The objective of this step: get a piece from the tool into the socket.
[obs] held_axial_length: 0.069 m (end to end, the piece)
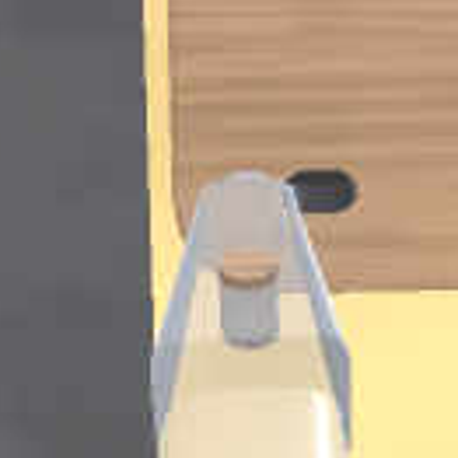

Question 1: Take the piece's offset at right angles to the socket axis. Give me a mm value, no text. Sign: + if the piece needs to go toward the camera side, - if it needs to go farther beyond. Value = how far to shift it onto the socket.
-4.9
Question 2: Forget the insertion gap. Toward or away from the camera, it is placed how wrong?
Too much toward the camera
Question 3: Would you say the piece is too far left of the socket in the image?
Yes
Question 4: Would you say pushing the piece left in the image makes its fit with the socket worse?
Yes
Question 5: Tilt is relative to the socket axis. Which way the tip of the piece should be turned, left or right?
It should be turned to the left.
